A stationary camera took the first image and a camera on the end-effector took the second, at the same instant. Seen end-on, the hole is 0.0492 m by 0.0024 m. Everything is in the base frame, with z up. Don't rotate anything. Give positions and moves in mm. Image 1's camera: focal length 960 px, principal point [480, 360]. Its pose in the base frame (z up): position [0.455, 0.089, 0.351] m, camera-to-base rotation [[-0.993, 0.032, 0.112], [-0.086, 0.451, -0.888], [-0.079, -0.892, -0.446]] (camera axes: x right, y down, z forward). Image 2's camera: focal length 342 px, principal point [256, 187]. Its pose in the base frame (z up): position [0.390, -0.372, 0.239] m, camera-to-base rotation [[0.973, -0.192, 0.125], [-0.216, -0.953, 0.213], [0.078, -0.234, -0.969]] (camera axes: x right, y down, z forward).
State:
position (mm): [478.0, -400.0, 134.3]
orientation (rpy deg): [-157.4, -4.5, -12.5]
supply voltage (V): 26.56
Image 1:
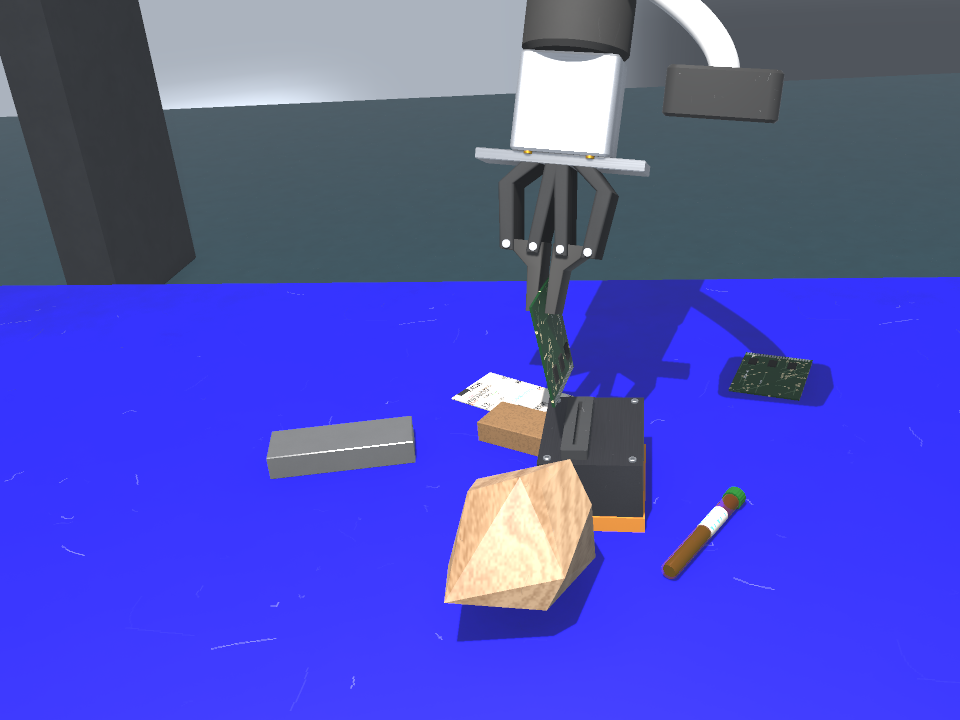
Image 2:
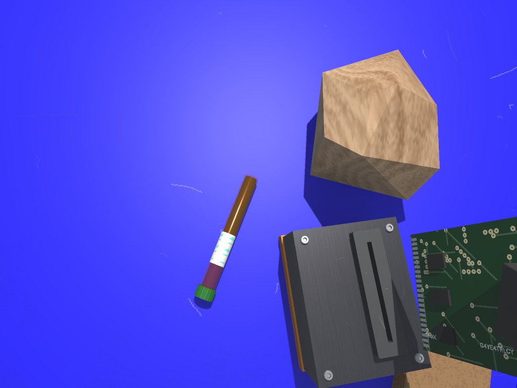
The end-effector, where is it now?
[478.0, -400.0, 134.3]
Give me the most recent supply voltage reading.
26.56 V
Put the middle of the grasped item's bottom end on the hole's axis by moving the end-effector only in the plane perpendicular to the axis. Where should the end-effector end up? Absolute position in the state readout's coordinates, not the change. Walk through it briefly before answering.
Now at [478.0, -400.0, 134.3]
Move by [-7.3, 0.0, 0.0]
x: 478.0 - 7.3 = 470.7
y: -400.0 + 0.0 = -400.0
z: 134.3 + 0.0 = 134.3
Final answer: [470.7, -400.0, 134.3]
